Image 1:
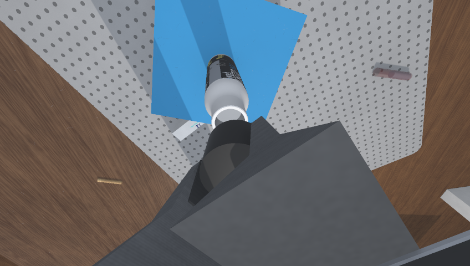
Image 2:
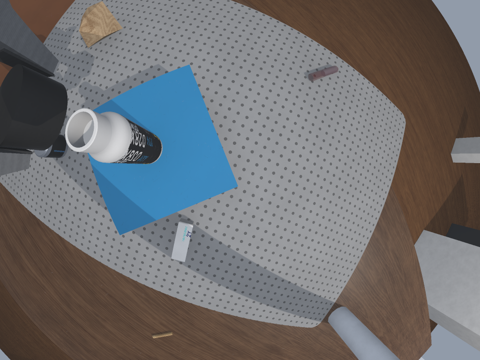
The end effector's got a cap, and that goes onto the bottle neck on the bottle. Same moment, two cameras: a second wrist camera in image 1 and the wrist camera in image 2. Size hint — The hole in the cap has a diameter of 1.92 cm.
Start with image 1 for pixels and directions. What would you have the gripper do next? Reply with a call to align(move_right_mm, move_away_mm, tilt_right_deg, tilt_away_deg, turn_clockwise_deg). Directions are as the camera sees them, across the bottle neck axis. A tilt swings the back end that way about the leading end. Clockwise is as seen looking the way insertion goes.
align(-1.0, 1.1, 5, 8, 0)
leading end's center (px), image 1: (236, 145)
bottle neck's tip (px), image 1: (230, 122)
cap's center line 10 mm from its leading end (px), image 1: (236, 160)
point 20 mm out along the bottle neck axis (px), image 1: (233, 147)
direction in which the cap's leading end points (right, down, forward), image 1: [0.01, -0.44, 0.90]
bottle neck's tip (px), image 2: (80, 129)
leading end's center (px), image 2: (47, 115)
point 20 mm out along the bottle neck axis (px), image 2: (48, 120)
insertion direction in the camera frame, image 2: [-0.15, -0.07, 0.99]
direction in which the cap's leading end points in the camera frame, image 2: [0.02, -0.03, 1.00]
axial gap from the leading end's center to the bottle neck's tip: 21 mm
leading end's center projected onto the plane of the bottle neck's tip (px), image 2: (80, 125)
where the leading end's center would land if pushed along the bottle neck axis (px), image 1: (231, 120)
